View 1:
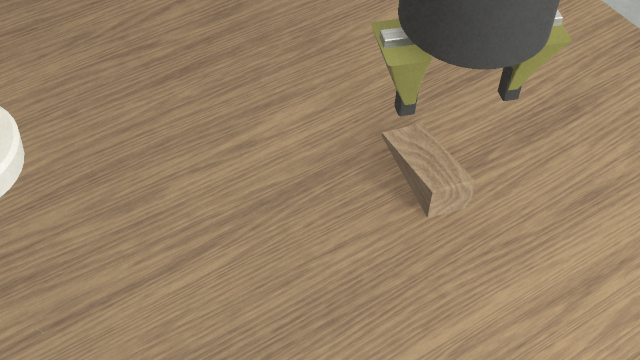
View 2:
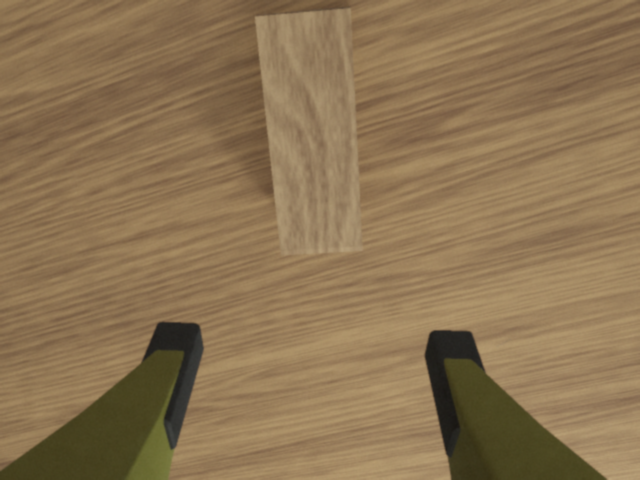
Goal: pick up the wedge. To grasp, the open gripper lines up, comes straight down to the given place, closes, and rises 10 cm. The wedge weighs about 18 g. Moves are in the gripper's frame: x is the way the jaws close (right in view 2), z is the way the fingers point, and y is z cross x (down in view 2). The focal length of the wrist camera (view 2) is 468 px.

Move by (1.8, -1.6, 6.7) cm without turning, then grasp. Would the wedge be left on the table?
Yes.

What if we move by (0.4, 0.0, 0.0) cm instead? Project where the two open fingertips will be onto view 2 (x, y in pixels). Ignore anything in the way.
(219, 337) and (442, 343)

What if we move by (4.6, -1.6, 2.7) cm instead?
(392, 223) and (592, 229)

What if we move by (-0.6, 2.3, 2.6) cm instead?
(210, 326) and (380, 331)

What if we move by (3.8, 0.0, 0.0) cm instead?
(362, 341) and (585, 348)

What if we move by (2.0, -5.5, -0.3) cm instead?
(281, 117) and (604, 127)
